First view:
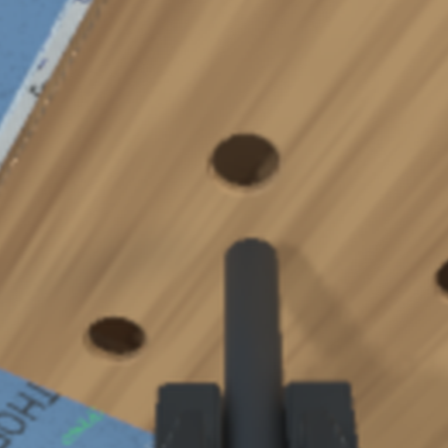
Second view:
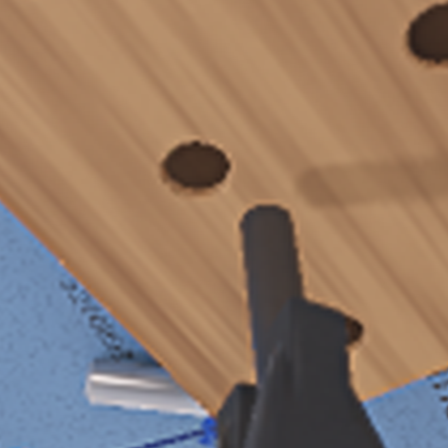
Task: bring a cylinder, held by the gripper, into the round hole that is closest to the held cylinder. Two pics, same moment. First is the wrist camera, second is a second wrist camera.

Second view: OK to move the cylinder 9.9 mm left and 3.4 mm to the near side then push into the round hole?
Not yet. Swing the cylinder's rear end 5° left and 2° to the near side, pivoting on its tip. Then make that move, and slide it straight in.
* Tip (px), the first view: [251, 257]
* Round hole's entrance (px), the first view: [245, 165]
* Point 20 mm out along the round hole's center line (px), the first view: [246, 254]
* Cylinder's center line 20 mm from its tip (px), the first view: [253, 369]
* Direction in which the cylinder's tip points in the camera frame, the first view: [0.06, -0.67, 0.74]
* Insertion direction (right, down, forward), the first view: [0.06, -0.60, 0.80]
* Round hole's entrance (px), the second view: [196, 171]
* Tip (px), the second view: [266, 224]
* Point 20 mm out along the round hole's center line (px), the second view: [189, 264]
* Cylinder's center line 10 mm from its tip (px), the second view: [273, 274]
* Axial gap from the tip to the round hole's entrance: 7.2 mm
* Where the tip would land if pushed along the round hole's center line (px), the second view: [266, 193]
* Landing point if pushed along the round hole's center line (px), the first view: [250, 227]
